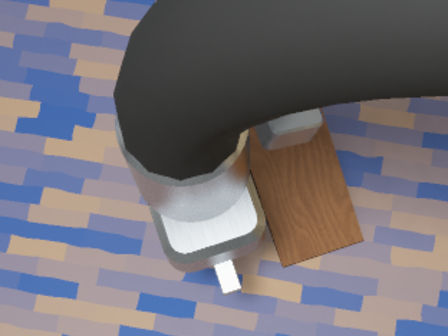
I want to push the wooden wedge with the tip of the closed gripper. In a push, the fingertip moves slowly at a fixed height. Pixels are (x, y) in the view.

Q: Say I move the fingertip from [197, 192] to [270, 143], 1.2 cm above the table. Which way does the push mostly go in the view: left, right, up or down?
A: right

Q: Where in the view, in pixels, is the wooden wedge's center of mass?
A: [295, 171]

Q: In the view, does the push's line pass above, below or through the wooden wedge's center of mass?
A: Above it

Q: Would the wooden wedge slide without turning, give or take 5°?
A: No
